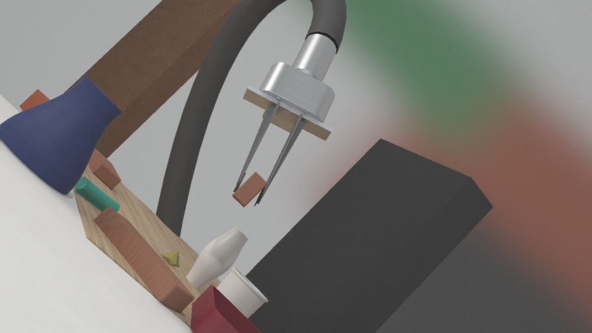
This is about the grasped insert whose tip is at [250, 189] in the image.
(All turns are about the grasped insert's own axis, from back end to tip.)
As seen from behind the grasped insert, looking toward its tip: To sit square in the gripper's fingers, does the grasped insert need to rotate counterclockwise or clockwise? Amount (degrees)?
Clockwise, 18.1°
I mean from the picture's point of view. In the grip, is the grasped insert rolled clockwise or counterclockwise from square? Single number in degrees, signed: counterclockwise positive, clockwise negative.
-18.1
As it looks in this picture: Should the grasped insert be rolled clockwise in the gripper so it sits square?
No
